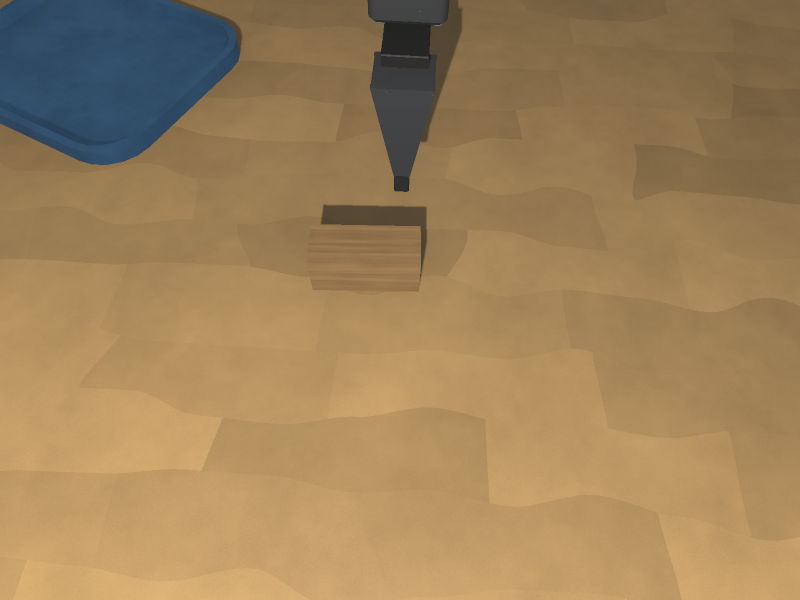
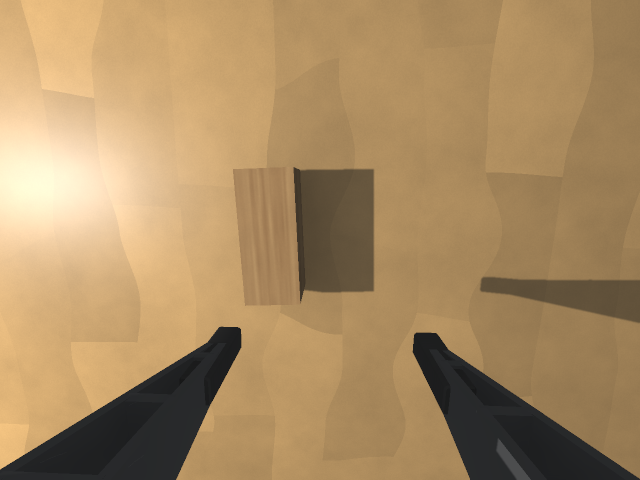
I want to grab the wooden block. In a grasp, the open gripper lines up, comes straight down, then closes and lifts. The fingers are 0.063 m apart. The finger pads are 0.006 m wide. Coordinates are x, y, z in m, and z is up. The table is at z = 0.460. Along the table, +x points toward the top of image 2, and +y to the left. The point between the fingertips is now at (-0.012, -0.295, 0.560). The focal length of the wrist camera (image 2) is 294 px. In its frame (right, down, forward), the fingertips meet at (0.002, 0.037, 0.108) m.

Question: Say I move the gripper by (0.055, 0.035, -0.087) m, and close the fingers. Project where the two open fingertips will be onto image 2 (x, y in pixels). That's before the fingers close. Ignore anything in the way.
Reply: (223, 186) and (323, 187)

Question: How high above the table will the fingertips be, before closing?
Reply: 0.013 m

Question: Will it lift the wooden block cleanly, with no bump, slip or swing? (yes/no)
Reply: yes

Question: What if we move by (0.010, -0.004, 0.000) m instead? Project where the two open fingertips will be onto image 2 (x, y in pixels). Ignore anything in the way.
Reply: (252, 312) and (426, 317)

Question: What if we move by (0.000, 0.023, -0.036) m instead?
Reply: (216, 299) and (344, 302)

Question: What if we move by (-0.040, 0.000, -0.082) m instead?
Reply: (280, 329) and (374, 331)

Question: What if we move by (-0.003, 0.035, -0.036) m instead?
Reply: (194, 305) and (320, 309)
